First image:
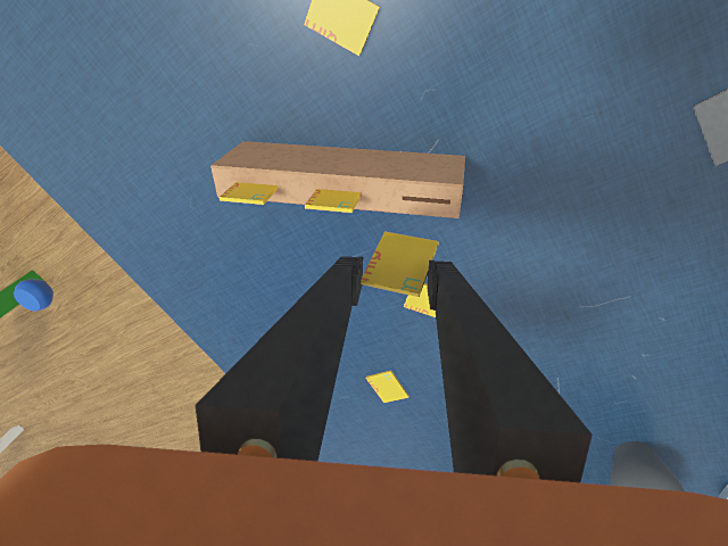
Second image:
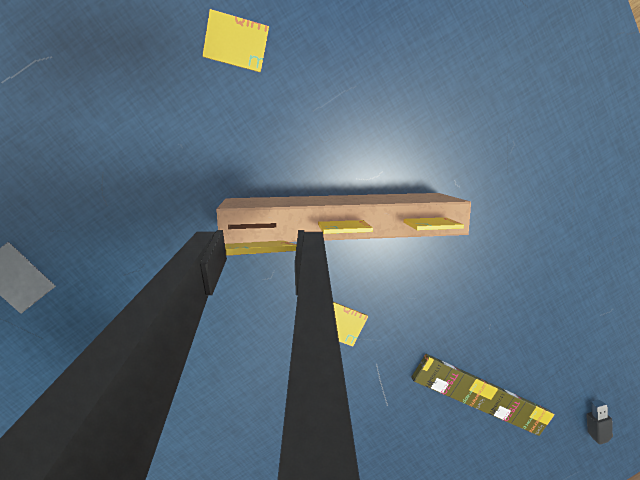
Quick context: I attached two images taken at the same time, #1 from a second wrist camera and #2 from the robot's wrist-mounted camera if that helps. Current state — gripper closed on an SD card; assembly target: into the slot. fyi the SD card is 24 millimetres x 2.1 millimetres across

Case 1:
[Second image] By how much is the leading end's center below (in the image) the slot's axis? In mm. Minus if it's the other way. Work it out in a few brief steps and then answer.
Leading end at (254, 244), slot at (252, 226)
Gap along the axis ≈ 39.2 mm
Pushed straight in, it lands at (257, 225)
Its miss has a component of 0.1 px up in the image
Scale that way ≈ 1.93 px/mm
Offset = 0.1 / 1.93 = 0.1 mm
Answer: -0.1
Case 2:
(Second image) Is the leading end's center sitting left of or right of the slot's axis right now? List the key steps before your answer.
Leading end at (254, 244), slot at (252, 226)
Gap along the axis ≈ 39.2 mm
Pushed straight in, it lands at (257, 225)
Its miss has a component of 5.2 px right
Scale that way ≈ 1.99 px/mm
Offset = 5.2 / 1.99 = 2.6 mm
Answer: Right
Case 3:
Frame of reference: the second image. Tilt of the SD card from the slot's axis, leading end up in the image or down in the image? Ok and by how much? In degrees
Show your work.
Leading end at (254, 244)
30 mm back along its center line: (262, 249)
If it were straight, that would be at (250, 266)
The difference has a component of 15.4 px up in the image
At about 2.86 px/mm, that's 15.4 / 2.86 = 5.4 mm
Its rear end leans asin(5.4 / 30) = 10° that way, so its leading end points down in the image
Answer: 10° down
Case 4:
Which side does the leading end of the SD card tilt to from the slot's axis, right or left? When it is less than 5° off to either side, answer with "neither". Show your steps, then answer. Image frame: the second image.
Leading end at (254, 244)
30 mm back along its center line: (262, 249)
If it were straight, that would be at (250, 266)
The difference has a component of 12.3 px right
At about 3.01 px/mm, that's 12.3 / 3.01 = 4.1 mm
Its rear end leans asin(4.1 / 30) = 8° that way, so its leading end points left
Answer: Left
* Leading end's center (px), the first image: (411, 237)
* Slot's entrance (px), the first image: (426, 200)
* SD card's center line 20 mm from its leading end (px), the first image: (398, 268)
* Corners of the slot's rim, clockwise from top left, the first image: (402, 195), (450, 199), (450, 204), (402, 200)
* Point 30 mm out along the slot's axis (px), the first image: (419, 228)
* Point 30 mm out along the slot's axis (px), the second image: (249, 239)
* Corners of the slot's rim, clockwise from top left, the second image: (227, 224), (276, 223), (276, 227), (228, 229)
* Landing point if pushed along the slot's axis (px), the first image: (421, 199)
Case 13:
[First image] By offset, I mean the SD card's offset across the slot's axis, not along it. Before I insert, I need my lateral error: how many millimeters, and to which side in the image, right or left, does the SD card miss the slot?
2.6 mm, left
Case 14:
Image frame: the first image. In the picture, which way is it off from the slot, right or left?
left
